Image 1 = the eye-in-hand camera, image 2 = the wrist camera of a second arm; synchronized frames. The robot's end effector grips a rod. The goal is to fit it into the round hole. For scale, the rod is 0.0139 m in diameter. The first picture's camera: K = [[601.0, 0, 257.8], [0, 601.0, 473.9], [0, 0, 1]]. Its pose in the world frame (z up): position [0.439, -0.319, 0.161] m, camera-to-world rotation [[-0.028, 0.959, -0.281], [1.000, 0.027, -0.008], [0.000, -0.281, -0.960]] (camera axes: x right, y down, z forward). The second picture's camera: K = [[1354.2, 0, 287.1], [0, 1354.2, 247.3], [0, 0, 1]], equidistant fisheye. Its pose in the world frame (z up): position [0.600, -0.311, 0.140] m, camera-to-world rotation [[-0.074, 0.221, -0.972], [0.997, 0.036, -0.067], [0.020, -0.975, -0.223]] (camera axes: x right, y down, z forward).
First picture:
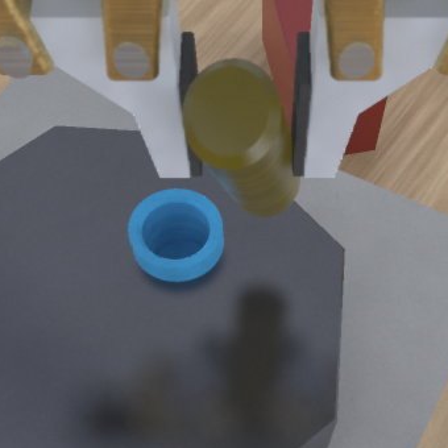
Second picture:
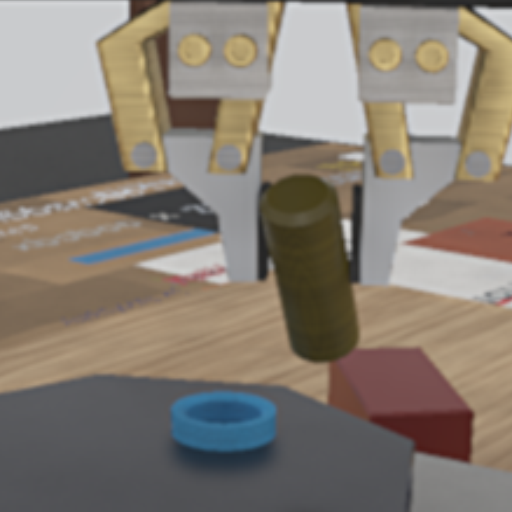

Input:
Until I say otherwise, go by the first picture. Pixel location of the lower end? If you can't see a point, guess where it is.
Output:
[265, 180]
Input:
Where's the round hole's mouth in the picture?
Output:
[175, 227]
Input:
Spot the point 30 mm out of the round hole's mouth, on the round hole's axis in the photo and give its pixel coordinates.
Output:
[152, 109]
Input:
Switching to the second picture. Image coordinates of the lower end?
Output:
[325, 342]
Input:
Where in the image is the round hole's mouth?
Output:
[223, 408]
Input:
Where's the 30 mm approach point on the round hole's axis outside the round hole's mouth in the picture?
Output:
[224, 260]
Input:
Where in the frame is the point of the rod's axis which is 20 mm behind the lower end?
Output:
[311, 266]
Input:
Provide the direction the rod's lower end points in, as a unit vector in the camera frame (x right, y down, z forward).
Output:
[0.15, 0.74, 0.66]
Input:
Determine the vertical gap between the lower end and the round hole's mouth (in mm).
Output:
14.7 mm
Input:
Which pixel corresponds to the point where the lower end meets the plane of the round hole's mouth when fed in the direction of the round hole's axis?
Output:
[323, 414]
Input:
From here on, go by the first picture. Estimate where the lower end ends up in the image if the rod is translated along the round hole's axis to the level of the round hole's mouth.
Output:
[264, 231]
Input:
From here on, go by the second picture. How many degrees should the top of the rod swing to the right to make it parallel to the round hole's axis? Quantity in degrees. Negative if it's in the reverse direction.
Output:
10
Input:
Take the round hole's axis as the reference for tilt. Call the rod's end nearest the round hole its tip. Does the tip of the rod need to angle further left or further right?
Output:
Further left
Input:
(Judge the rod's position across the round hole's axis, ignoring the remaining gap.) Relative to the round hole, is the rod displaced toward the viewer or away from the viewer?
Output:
Toward the viewer
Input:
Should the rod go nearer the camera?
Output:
No
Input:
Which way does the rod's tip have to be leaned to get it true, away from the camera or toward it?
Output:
Toward
